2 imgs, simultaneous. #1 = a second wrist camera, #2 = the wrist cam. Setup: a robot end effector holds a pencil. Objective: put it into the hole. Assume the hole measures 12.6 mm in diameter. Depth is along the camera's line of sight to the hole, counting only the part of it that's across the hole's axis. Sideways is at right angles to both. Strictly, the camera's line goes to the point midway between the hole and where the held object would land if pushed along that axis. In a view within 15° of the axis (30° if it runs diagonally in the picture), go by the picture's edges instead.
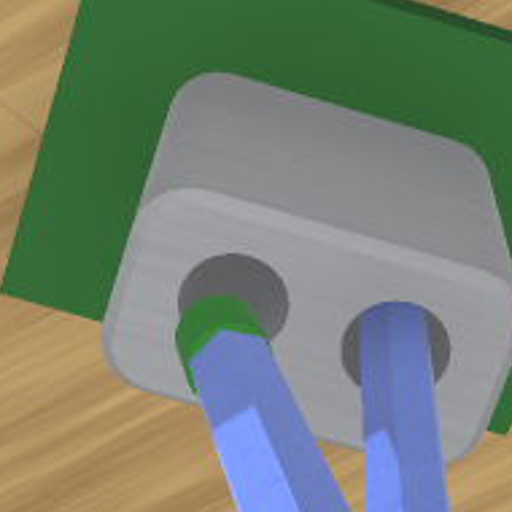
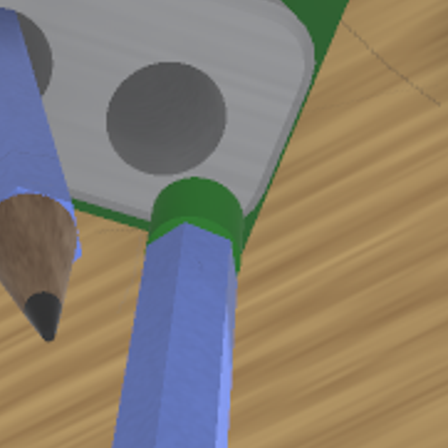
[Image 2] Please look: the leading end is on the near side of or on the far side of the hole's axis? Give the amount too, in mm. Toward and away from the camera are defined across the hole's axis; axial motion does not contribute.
Far side, 4.3 mm
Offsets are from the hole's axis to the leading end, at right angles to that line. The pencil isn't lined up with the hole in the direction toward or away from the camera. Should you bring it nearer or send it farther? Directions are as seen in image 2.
Nearer
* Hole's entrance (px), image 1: (233, 304)
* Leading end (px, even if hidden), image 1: (215, 330)
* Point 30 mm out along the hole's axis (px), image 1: (210, 464)
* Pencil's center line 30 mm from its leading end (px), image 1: (276, 475)
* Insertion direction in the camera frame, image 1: [0.00, -0.28, 0.96]
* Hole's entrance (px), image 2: (166, 119)
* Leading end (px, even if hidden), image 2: (197, 212)
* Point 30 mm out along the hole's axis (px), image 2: (230, 242)
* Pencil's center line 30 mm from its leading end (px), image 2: (175, 403)
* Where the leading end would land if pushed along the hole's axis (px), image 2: (171, 159)
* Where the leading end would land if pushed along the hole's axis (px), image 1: (225, 268)
